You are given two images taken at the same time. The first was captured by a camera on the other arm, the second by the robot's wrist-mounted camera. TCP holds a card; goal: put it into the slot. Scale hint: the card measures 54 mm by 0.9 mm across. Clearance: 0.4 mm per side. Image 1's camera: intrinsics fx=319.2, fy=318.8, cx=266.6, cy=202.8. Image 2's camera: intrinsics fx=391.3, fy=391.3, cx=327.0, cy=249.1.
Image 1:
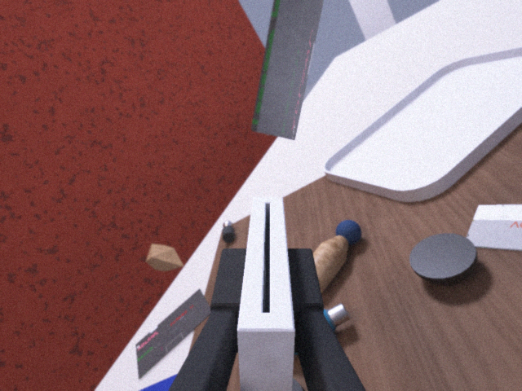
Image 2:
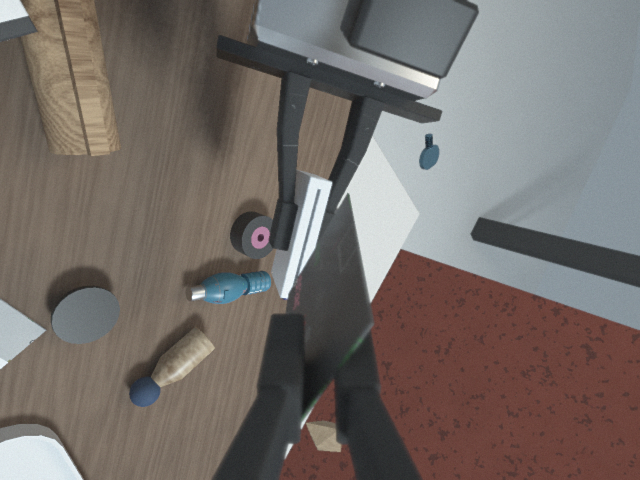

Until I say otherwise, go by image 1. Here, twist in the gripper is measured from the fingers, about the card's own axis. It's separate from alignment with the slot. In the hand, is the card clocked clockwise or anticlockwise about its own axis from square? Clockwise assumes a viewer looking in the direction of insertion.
clockwise

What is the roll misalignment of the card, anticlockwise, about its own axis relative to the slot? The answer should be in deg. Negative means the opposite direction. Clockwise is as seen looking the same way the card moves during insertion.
-11.9

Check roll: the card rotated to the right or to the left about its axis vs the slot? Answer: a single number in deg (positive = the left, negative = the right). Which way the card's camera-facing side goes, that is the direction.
11.9

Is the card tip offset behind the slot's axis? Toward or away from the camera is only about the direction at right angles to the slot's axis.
no

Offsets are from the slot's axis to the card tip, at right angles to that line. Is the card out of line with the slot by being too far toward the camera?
Yes

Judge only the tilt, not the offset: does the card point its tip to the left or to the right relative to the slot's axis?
left

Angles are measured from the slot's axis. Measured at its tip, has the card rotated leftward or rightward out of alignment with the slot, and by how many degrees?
Leftward, 10.6°

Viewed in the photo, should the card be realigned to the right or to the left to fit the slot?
Left

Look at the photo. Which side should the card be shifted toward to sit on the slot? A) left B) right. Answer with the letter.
A

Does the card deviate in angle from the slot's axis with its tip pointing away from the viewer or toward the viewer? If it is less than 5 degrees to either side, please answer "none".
toward

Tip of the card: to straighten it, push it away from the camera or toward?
Away

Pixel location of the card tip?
[280, 137]

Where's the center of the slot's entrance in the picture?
[267, 242]

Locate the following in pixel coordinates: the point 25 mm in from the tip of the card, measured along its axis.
[303, 20]

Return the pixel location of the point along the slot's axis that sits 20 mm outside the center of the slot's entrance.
[267, 177]

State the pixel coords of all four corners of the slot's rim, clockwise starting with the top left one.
[265, 203], [269, 203], [270, 309], [262, 309]

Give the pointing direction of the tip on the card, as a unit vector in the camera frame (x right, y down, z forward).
[-0.19, 0.96, 0.20]

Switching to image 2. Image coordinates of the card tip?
[317, 246]

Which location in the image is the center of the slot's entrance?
[305, 241]

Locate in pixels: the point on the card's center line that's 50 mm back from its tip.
[314, 315]

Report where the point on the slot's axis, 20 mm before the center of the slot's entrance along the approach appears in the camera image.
[314, 252]

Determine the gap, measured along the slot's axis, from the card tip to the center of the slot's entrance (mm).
32 mm

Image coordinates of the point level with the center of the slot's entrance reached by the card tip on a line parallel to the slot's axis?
[302, 229]

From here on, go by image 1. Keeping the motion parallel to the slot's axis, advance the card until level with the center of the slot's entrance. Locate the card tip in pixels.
[278, 253]

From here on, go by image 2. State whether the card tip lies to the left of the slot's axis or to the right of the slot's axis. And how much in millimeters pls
left, 1 mm

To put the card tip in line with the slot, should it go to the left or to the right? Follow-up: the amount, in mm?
right, 1 mm

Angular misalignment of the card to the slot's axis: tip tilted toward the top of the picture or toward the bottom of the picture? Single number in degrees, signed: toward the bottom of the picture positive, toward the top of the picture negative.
-9.7
